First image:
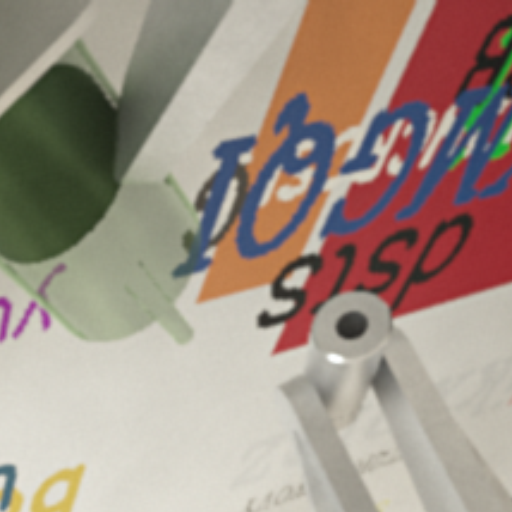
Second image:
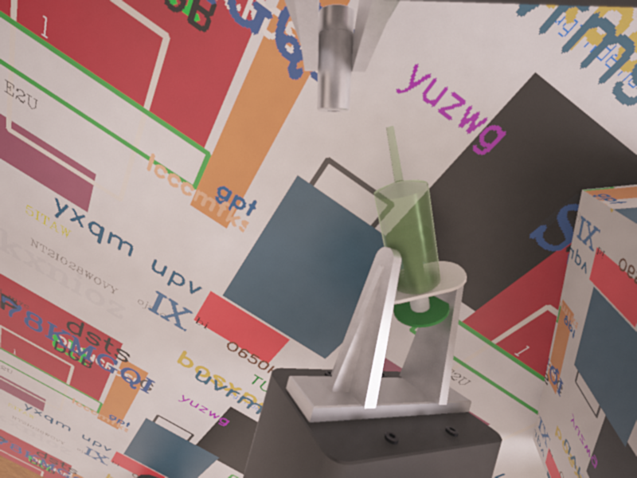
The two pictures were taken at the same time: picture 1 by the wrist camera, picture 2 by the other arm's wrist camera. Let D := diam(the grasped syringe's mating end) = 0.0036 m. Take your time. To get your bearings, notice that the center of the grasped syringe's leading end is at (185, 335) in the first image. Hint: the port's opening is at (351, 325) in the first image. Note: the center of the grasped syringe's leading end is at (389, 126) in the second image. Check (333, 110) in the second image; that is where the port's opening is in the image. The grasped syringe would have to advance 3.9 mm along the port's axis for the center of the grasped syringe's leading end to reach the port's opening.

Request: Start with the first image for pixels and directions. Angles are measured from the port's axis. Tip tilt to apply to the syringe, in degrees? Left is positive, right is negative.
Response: +18°
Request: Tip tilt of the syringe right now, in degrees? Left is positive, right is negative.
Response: -18°
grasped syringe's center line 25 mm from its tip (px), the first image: (119, 260)
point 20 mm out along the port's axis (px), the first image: (373, 251)
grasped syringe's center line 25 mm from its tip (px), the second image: (400, 190)
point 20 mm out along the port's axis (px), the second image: (331, 171)
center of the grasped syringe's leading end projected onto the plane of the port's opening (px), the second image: (390, 115)
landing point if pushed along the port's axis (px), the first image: (185, 347)
